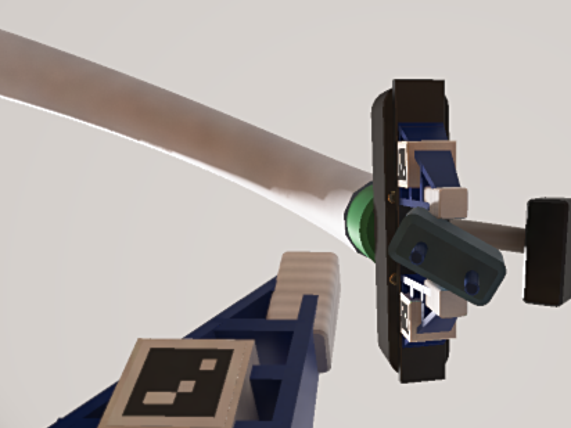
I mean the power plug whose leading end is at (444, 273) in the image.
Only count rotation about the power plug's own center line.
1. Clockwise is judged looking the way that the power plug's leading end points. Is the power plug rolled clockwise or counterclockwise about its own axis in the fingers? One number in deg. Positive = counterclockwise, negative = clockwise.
30
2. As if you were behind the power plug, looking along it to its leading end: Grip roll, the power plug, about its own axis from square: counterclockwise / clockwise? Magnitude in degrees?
30° counterclockwise
